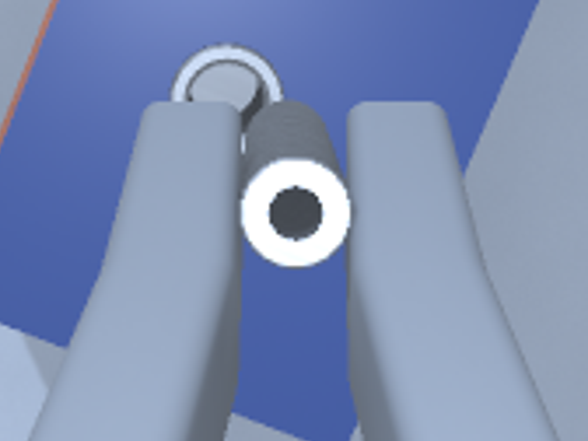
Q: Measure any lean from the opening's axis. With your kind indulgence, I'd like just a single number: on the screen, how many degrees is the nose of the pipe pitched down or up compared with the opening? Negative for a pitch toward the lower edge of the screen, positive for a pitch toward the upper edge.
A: -2°
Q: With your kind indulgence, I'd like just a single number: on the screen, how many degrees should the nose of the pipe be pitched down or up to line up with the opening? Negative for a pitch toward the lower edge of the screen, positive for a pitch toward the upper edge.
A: +2°
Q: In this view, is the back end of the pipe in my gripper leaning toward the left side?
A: Yes
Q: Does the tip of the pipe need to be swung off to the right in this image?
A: No.
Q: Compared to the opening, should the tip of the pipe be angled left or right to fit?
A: Left.
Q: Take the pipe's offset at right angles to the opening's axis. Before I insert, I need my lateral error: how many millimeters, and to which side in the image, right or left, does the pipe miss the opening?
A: 5.5 mm, right
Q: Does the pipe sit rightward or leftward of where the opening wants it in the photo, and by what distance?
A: Rightward, 5.5 mm
